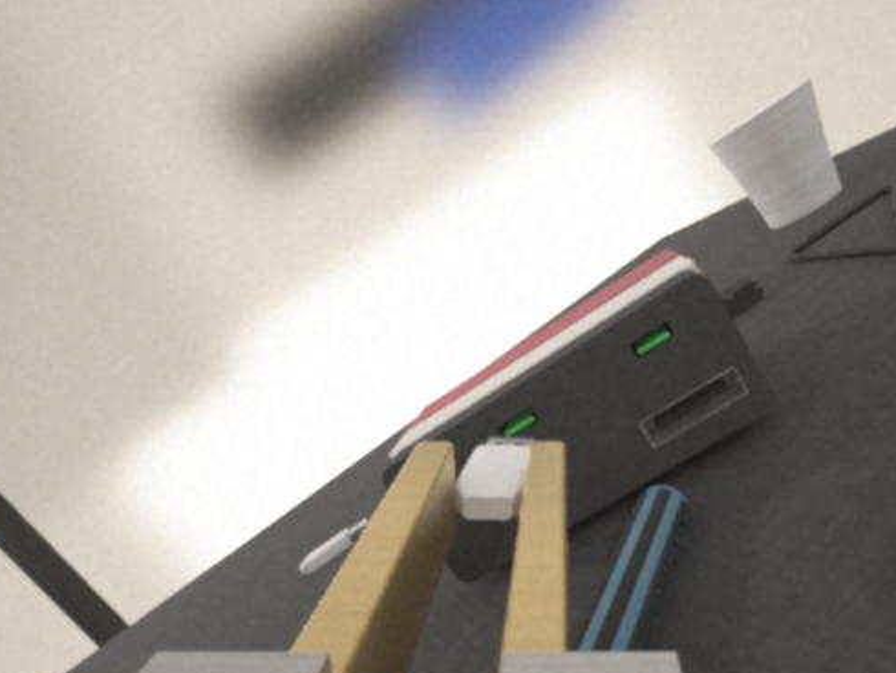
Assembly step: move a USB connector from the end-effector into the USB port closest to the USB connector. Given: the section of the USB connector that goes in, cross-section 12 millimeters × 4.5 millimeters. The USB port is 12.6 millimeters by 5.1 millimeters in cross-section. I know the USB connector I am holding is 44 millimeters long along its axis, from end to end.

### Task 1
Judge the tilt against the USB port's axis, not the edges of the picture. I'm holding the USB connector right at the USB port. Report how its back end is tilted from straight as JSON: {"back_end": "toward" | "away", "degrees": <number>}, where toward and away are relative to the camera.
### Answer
{"back_end": "toward", "degrees": 2}
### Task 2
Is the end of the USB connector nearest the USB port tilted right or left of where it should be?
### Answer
right
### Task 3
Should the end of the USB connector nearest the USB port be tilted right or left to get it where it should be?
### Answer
left
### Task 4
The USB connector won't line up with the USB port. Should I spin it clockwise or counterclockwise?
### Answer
Spin it 33° counterclockwise.
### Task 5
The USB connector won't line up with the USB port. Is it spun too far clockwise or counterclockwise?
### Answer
It's spun 33° too far clockwise.
